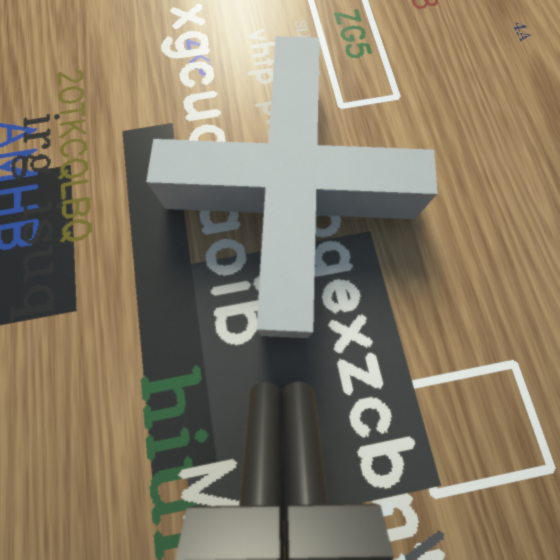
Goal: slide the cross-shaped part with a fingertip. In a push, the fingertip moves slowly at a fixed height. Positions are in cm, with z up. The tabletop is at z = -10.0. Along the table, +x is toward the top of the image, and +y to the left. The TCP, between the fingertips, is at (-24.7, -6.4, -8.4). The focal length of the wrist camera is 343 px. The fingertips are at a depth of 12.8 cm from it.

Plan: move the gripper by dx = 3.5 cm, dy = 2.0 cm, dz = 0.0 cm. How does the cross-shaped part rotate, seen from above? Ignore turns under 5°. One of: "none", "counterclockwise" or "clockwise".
clockwise

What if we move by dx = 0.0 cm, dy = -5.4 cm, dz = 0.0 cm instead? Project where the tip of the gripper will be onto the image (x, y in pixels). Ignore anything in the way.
(425, 391)
